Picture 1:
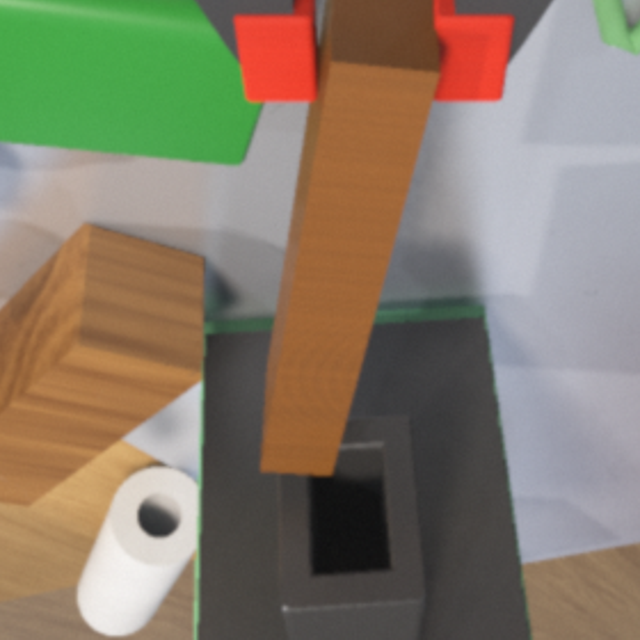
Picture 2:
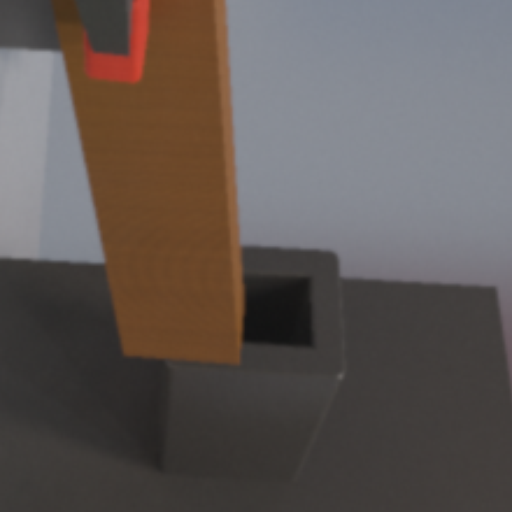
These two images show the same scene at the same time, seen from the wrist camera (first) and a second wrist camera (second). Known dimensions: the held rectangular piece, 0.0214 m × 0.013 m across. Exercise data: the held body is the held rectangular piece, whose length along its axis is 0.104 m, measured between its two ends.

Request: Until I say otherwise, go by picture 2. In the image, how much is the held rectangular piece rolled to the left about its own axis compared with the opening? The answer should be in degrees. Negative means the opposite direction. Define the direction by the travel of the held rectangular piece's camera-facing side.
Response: 4

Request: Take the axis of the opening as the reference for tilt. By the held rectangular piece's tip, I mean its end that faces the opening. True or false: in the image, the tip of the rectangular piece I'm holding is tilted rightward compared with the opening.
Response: True

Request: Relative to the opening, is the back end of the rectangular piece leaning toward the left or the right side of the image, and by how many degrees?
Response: Toward the left side, 8 degrees

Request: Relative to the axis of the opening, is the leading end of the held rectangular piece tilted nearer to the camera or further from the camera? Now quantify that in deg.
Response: Nearer, 8°

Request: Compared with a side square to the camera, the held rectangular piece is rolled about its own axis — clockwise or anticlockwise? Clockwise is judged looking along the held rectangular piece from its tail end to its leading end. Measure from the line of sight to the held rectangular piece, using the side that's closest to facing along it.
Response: Clockwise

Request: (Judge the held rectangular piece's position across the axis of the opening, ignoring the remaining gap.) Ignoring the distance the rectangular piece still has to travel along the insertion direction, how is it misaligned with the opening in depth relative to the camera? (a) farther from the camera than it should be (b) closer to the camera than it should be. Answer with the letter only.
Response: b

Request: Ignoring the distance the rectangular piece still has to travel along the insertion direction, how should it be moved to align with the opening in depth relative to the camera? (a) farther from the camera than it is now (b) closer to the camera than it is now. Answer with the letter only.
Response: a
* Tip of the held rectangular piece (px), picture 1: (298, 419)
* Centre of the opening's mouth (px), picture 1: (348, 507)
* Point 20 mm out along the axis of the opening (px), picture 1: (346, 470)
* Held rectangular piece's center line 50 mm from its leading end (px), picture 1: (330, 263)
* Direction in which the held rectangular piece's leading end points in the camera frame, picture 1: [-0.14, 0.70, 0.70]
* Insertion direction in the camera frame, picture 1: [0.01, 0.61, 0.79]
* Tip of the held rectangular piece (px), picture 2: (184, 328)
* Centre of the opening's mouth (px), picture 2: (254, 306)
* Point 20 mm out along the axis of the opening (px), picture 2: (264, 265)
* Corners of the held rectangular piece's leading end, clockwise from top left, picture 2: (133, 293), (243, 301), (239, 364), (124, 355)
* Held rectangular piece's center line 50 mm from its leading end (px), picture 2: (163, 162)
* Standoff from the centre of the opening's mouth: 8.8 mm
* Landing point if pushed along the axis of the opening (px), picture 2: (182, 344)
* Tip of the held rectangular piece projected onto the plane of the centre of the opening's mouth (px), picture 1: (300, 437)

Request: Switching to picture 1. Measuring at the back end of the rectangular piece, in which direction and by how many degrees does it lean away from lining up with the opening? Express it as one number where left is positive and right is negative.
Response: -9°

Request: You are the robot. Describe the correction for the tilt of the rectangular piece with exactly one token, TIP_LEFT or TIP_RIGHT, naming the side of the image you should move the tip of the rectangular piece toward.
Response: TIP_RIGHT
